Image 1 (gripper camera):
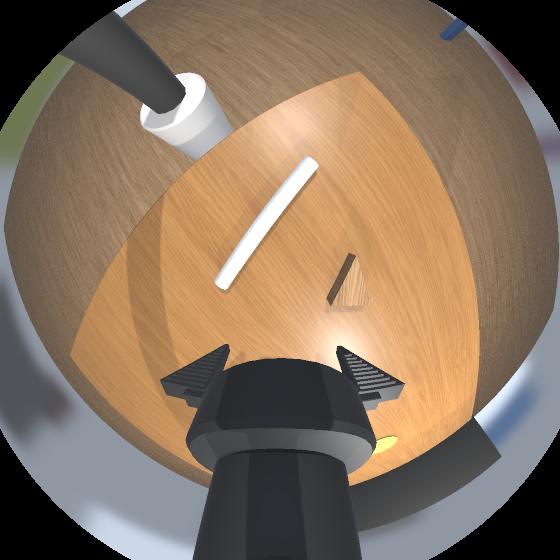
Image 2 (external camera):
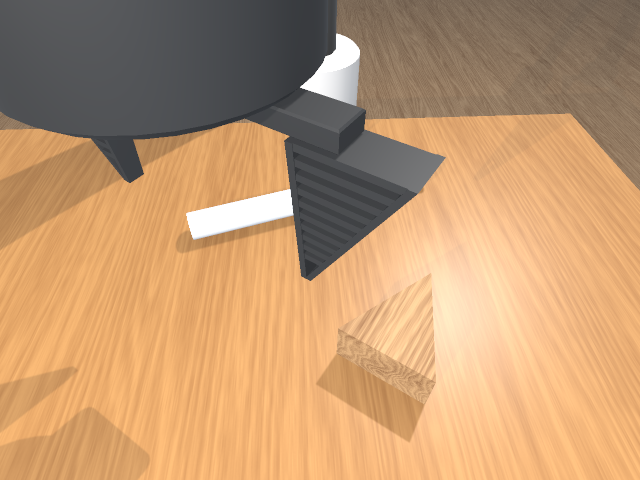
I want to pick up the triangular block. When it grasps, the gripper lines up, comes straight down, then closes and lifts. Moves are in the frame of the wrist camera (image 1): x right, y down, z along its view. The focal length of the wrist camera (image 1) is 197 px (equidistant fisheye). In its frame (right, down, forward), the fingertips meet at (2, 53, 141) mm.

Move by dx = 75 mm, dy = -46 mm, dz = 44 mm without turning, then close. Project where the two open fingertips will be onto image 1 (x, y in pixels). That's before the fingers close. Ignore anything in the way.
(317, 286) and (392, 286)

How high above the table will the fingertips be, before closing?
18 mm

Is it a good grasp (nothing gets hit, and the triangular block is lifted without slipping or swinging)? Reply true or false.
true
